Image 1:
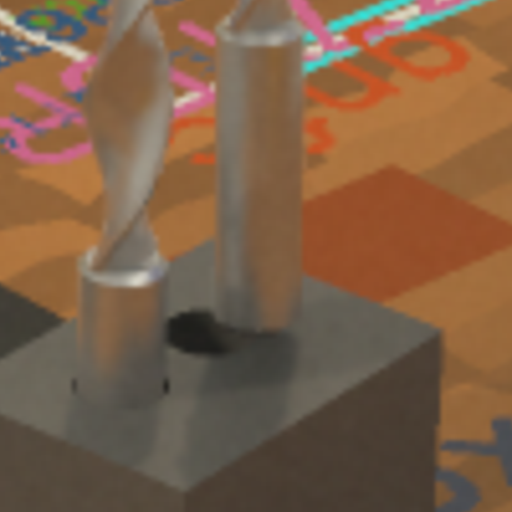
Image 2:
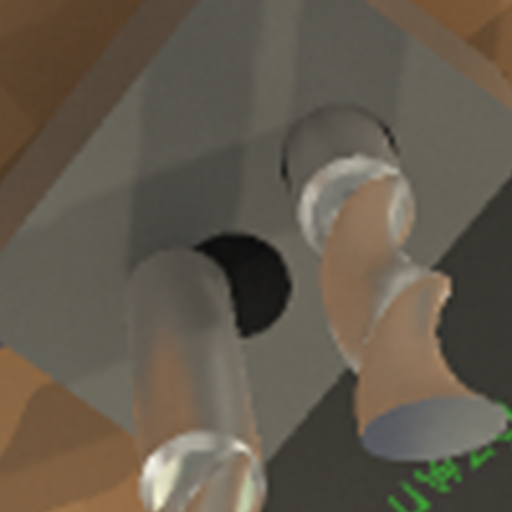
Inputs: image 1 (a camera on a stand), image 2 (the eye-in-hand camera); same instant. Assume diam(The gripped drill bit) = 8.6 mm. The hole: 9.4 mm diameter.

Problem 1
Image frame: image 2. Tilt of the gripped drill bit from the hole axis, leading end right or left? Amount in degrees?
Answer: Left, 1°
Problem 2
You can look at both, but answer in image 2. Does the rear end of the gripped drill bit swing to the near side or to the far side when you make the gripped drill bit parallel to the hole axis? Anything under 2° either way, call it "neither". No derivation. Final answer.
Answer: Near side
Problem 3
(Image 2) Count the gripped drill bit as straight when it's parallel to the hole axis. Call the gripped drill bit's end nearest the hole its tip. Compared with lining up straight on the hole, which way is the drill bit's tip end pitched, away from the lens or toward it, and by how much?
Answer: Toward the lens, 5°
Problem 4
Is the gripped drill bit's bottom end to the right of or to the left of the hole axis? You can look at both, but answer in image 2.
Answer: Left
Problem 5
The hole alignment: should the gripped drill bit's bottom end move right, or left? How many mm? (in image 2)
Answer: Right, 4.7 mm
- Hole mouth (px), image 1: [208, 332]
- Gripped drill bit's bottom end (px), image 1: [257, 321]
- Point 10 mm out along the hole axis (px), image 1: [211, 243]
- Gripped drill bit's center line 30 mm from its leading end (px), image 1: [260, 37]
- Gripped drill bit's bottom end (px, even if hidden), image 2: [176, 292]
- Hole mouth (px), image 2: [234, 286]
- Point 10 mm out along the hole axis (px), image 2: [241, 331]
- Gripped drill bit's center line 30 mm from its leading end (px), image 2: [202, 480]
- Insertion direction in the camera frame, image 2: [0.05, -0.25, 0.97]
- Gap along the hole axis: 1.4 mm
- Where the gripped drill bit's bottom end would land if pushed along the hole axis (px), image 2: [176, 286]
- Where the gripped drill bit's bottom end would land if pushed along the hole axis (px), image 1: [256, 334]
